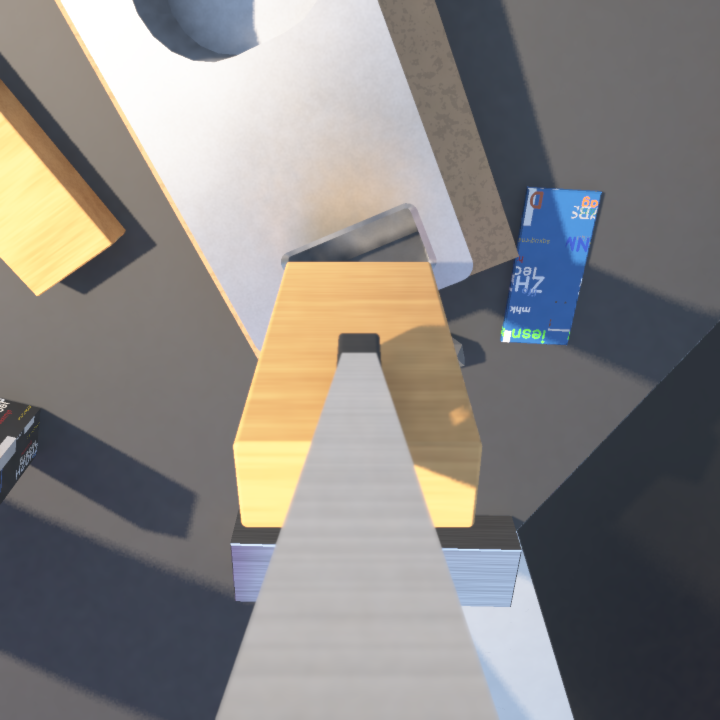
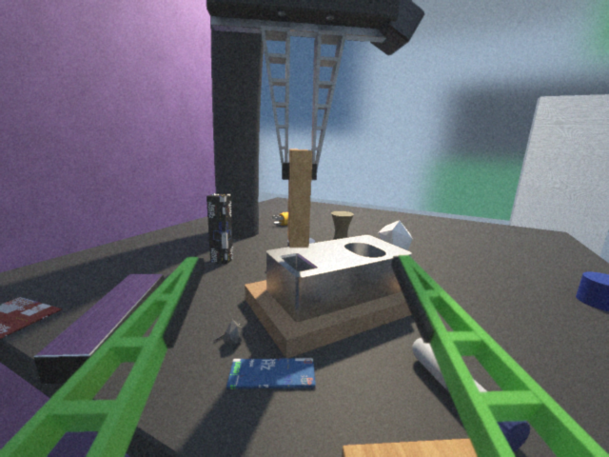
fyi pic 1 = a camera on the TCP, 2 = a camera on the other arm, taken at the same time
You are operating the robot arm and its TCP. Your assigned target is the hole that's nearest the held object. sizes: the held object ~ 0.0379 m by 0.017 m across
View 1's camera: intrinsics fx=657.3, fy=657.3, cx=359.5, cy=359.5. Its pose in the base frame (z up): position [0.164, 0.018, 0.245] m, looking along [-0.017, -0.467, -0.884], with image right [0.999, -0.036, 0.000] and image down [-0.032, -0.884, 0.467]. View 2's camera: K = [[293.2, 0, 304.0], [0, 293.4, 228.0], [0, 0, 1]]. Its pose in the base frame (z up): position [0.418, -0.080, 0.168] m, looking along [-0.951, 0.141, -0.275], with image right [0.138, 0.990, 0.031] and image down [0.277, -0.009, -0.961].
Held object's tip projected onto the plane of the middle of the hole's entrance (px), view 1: [358, 265]
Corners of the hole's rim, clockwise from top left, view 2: [281, 256], [297, 253], [316, 267], [299, 271]
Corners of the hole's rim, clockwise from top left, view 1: [285, 260], [409, 208], [431, 264], [311, 311]
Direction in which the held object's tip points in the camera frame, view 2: [-0.03, 0.96, 0.28]

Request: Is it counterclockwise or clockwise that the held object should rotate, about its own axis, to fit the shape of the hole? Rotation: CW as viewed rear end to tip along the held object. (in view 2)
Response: Counterclockwise

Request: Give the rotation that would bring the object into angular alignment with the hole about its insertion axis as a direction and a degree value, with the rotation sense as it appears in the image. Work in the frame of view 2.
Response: anticlockwise 23 deg
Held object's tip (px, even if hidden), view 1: [358, 291]
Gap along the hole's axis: 20 mm

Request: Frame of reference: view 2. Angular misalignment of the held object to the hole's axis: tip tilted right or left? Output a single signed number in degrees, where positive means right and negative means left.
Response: 0
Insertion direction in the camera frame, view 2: [-0.03, 0.96, 0.28]
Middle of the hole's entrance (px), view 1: [358, 262]
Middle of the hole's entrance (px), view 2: [298, 261]
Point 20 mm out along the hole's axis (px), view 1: [358, 287]
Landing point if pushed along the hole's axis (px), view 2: [297, 261]
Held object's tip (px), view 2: [297, 241]
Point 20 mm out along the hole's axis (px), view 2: [298, 241]

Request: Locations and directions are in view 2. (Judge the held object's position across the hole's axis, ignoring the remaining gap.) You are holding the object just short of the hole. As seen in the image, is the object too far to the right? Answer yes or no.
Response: No
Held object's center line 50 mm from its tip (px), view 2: [299, 187]
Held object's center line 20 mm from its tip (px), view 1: [358, 322]

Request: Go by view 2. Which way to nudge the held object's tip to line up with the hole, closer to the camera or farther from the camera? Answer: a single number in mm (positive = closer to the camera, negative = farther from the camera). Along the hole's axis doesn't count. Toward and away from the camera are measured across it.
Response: 0
